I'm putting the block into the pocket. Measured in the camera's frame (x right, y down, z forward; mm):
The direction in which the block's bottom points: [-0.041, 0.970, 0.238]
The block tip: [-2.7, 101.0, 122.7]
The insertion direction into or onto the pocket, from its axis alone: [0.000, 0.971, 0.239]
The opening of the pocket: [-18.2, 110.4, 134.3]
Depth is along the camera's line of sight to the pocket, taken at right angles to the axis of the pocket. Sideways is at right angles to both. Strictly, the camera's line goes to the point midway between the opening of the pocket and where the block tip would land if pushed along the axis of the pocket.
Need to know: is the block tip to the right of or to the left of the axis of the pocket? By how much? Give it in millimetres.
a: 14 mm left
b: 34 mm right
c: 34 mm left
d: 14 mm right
d
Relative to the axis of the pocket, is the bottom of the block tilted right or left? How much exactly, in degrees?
left, 2.3°
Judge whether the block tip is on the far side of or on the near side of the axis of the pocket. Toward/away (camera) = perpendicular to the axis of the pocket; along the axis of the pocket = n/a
near side
